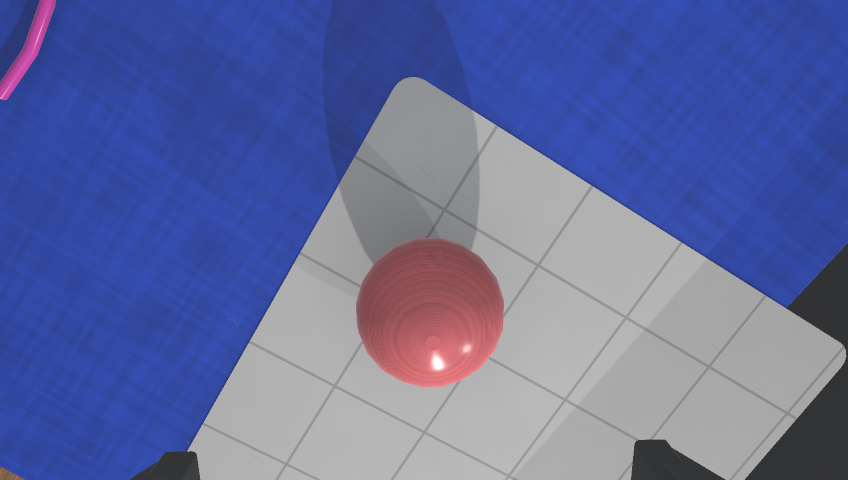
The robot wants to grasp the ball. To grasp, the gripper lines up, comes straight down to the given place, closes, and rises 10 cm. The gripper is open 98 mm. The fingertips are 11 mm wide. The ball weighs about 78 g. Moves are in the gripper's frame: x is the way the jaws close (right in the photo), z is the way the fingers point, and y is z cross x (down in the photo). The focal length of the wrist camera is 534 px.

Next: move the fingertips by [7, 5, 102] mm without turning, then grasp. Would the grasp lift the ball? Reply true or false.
true

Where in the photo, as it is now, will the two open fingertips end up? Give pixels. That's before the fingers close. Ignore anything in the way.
[313, 317] and [549, 313]

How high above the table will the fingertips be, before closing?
38 mm
